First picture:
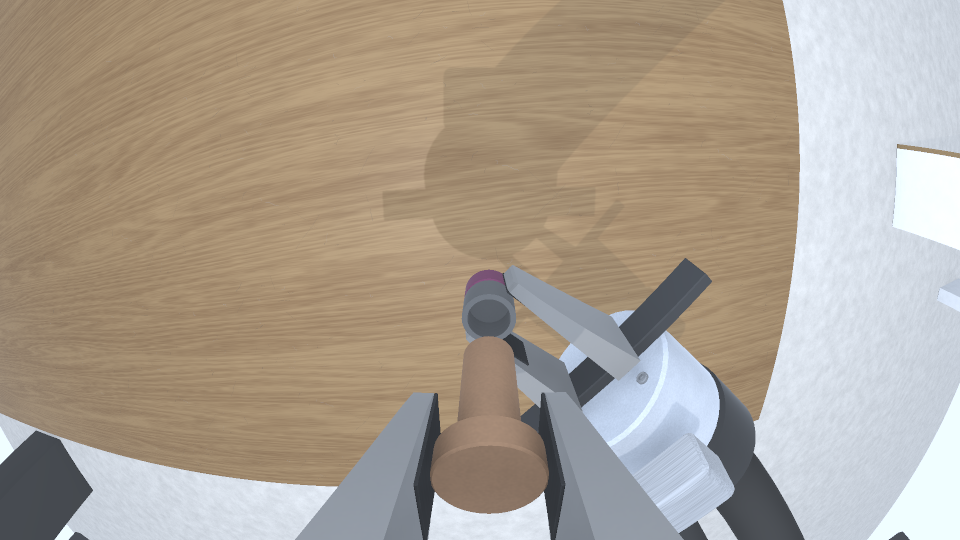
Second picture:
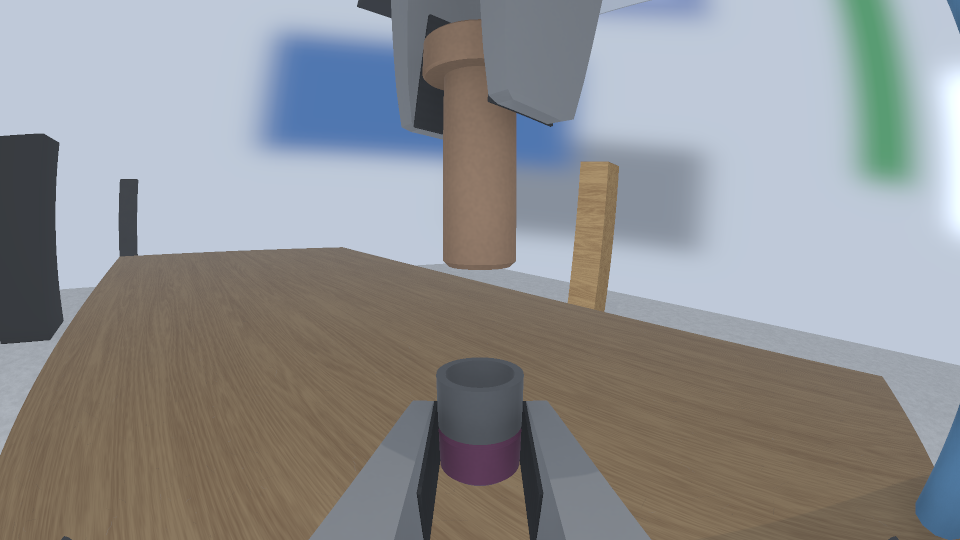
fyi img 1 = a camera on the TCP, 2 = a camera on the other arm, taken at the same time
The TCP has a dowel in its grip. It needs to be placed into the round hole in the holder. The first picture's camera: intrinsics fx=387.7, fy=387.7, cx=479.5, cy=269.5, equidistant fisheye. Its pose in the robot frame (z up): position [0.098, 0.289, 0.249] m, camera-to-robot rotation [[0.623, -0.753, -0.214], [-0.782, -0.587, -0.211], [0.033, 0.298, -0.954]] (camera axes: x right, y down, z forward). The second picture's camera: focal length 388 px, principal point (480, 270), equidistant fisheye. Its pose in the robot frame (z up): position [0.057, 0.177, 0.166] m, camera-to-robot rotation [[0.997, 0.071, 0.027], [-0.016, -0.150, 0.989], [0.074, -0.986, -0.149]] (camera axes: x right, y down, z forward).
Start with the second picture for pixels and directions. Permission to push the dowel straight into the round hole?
Yes. It's lined up and straight, so guide it straight in.
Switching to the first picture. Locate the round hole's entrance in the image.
(488, 319)
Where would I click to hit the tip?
(488, 355)
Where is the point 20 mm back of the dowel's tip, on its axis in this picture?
(489, 401)
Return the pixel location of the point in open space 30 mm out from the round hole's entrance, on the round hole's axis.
(489, 371)
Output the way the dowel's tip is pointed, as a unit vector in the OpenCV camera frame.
[0.02, -0.35, 0.94]
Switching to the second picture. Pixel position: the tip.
(479, 265)
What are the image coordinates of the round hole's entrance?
(479, 372)
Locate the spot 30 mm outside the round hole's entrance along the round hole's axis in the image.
(479, 225)
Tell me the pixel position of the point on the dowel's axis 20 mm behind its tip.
(479, 161)
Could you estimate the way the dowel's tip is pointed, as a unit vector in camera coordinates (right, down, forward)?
[0.00, 0.99, 0.15]
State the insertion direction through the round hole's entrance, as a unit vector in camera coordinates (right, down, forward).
[0.00, 0.99, 0.14]
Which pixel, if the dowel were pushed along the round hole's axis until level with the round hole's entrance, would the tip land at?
(479, 372)
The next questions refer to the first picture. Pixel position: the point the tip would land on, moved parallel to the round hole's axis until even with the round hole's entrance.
(488, 319)
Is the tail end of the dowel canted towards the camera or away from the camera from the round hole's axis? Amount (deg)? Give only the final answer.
0°
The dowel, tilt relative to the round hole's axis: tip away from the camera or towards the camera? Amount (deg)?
0°
